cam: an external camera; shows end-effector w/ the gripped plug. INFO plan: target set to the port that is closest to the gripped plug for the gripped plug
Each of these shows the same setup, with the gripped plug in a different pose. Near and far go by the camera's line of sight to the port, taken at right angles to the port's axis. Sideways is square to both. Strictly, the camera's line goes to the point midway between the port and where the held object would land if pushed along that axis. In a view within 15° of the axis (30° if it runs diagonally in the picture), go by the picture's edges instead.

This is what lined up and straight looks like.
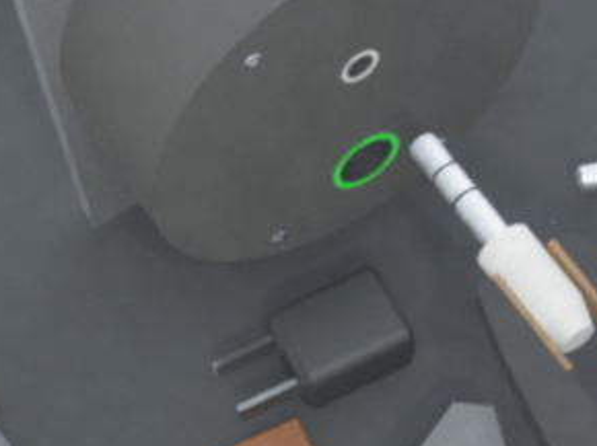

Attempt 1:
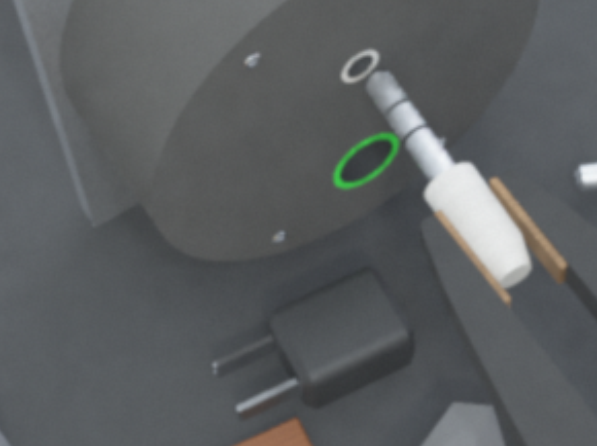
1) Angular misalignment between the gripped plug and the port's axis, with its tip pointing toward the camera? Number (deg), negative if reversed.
+1
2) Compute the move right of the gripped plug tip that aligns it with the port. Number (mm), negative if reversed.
-1
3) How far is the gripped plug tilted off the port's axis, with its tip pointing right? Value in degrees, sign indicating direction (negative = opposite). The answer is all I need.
+3
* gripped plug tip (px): [375, 78]

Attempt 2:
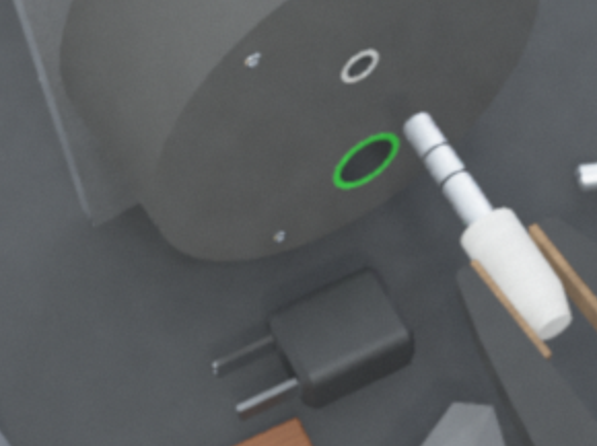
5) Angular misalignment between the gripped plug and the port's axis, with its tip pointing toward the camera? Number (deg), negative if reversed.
-3
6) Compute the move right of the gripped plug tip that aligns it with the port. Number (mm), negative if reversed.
-2
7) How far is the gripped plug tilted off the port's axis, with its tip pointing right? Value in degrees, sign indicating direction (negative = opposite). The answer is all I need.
+4
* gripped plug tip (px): [414, 121]

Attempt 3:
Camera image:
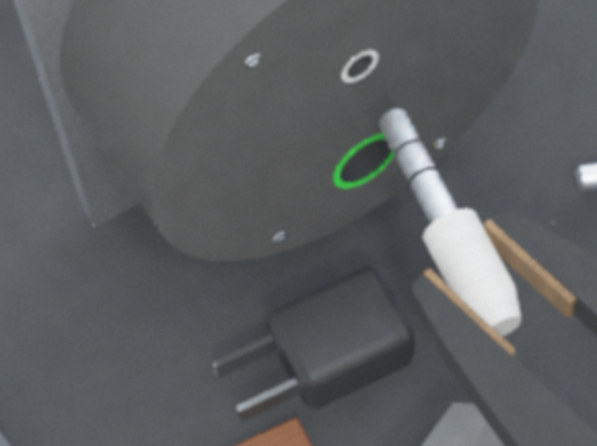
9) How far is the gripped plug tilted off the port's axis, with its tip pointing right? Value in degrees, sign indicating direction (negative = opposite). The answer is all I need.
+9
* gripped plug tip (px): [390, 115]
